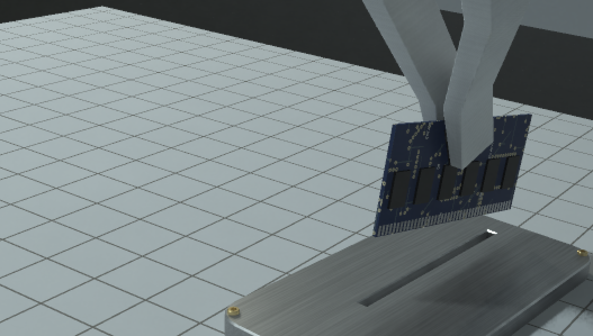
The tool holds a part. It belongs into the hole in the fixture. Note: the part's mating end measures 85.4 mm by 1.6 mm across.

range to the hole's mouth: 35.8 cm
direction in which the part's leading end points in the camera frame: [-0.15, 0.93, 0.32]
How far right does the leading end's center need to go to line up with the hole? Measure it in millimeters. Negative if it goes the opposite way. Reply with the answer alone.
-3.2
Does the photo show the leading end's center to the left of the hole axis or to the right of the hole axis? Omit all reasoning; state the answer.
right
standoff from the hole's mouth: 15.5 mm
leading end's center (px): (447, 221)
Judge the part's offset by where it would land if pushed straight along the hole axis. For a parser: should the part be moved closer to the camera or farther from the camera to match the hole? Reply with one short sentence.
It should be moved closer to the camera.
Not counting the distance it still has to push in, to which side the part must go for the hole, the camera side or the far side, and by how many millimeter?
To the camera side, 5.4 mm.
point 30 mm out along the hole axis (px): (442, 189)
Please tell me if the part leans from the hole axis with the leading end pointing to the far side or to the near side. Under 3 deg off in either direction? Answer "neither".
near side
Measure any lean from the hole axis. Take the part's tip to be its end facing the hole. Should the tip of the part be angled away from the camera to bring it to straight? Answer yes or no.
yes
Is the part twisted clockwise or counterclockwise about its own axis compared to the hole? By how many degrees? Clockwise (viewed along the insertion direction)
clockwise, 5 deg
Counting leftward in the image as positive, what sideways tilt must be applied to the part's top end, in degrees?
4°
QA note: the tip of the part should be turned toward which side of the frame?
Right
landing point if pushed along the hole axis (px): (442, 259)
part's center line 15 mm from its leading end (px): (455, 182)
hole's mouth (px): (432, 264)
